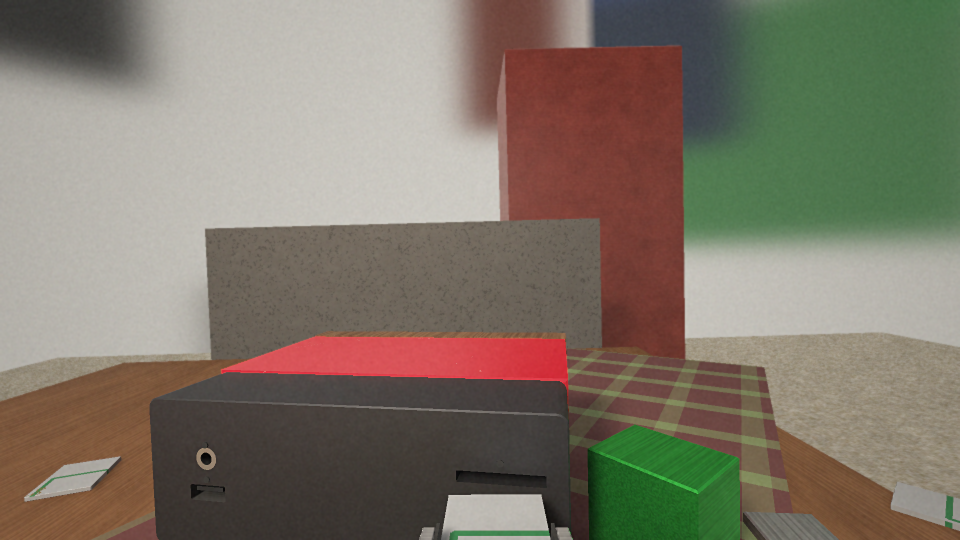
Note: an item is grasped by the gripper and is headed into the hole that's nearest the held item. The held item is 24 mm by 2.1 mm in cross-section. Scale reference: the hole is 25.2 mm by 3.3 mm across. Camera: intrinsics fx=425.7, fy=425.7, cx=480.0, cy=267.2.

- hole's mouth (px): (500, 479)
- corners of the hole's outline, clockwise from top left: (455, 470), (546, 476), (546, 488), (456, 481)
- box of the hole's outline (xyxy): [455, 470, 546, 488]
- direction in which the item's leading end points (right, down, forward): [0.03, -0.03, 1.00]
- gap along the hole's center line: 6.9 mm
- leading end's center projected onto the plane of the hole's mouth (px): (498, 484)
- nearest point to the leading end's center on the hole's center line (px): (497, 493)

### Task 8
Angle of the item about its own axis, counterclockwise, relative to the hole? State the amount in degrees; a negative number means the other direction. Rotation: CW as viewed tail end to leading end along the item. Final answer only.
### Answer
-1

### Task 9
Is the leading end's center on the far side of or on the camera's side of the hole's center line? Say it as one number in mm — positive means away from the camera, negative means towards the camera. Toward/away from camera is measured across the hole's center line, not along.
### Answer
1.5

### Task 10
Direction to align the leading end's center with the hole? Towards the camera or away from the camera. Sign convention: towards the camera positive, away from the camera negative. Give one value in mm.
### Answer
1.5

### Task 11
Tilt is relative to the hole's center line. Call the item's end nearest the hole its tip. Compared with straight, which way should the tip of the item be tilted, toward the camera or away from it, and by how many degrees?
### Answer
Toward the camera, 3°

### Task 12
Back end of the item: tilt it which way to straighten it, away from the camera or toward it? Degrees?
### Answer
Away from the camera, 3°
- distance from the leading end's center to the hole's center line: 1.5 mm
